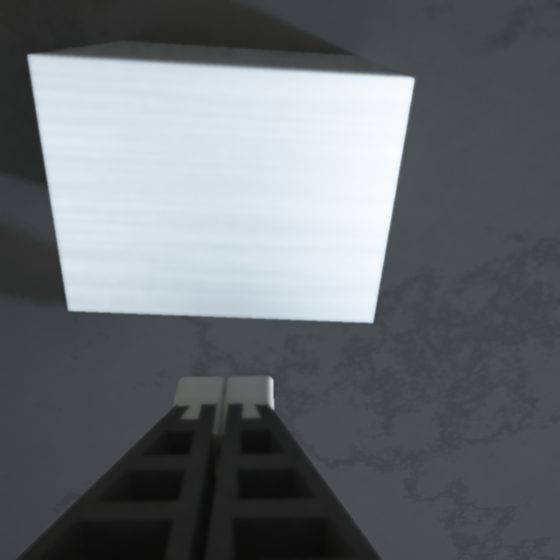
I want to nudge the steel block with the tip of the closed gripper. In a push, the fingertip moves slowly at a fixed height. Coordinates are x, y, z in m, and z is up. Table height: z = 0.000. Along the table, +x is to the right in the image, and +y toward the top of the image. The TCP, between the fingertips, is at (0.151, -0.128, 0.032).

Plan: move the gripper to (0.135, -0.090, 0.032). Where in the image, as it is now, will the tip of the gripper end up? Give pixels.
(133, 241)

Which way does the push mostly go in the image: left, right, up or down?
up

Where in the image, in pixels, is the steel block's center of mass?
(233, 165)

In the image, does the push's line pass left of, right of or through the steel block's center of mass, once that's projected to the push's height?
Left of it

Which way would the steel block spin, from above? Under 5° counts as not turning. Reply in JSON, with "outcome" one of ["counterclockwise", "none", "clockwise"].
{"outcome": "clockwise"}

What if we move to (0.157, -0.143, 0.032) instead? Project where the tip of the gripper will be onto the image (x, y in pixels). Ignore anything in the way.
(255, 448)

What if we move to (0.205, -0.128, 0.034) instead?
(473, 399)

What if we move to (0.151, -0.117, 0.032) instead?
(224, 356)
